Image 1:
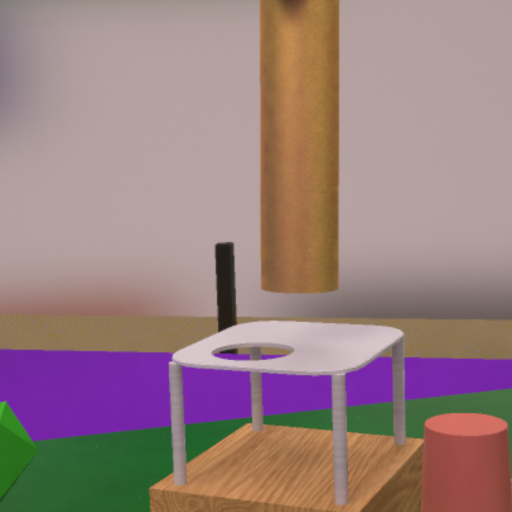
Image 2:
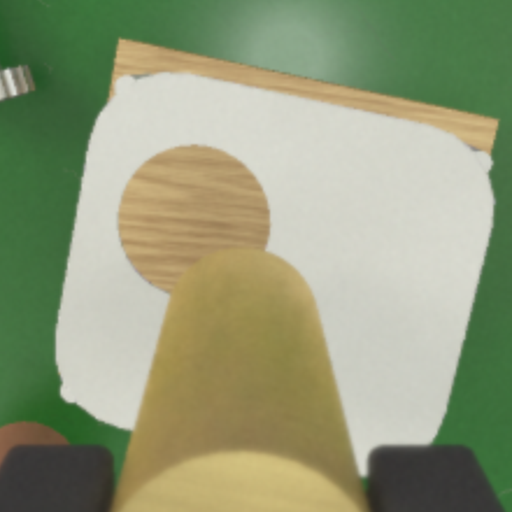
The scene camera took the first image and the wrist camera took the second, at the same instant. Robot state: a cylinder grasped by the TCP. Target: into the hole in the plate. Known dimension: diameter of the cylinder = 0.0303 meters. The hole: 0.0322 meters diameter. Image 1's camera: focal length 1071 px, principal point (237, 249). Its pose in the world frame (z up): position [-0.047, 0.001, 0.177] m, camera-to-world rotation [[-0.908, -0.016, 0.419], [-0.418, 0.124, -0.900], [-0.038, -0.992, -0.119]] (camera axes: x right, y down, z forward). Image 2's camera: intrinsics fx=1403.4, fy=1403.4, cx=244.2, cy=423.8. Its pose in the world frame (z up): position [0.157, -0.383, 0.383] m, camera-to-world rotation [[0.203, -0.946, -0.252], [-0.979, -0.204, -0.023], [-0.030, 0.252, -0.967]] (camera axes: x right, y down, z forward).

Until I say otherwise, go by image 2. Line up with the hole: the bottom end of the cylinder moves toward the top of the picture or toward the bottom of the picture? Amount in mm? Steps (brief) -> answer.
Tip at (242, 323), hole at (193, 222)
Gap along the axis ≈ 22.9 mm
Pushed straight in, it lands at (245, 304)
Its miss has a component of 81.4 px toward the bottom of the picture
Scale that way ≈ 4.72 px/mm
Offset = 81.4 / 4.72 = 17.2 mm
Answer: 17.2 mm up
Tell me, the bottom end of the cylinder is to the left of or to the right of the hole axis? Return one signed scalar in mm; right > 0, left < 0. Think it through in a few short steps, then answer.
Tip at (242, 323), hole at (193, 222)
Gap along the axis ≈ 22.9 mm
Pushed straight in, it lands at (245, 304)
Its miss has a component of 51.2 px right
Scale that way ≈ 4.74 px/mm
Offset = 51.2 / 4.74 = 10.8 mm
Answer: 10.8
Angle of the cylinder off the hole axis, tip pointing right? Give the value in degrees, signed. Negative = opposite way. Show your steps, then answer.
Tip at (242, 323)
50 mm back along its center line: (241, 388)
If it were straight, that would be at (232, 380)
The difference has a component of 9.2 px right
At about 6.16 px/mm, that's 9.2 / 6.16 = 1.5 mm
Its rear end leans asin(1.5 / 50) = 2° that way, so its tip points left
Answer: -2
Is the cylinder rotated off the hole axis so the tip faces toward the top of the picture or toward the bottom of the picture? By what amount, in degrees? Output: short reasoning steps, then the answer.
Tip at (242, 323)
50 mm back along its center line: (241, 388)
If it were straight, that would be at (232, 380)
The difference has a component of 7.8 px toward the bottom of the picture
At about 6.01 px/mm, that's 7.8 / 6.01 = 1.3 mm
Its rear end leans asin(1.3 / 50) = 1° that way, so its tip points toward the top of the picture
Answer: 1° up
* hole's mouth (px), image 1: (252, 351)
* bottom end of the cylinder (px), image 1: (299, 288)
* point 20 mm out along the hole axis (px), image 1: (250, 300)
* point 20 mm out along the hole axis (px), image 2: (187, 234)
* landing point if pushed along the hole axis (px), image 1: (301, 345)
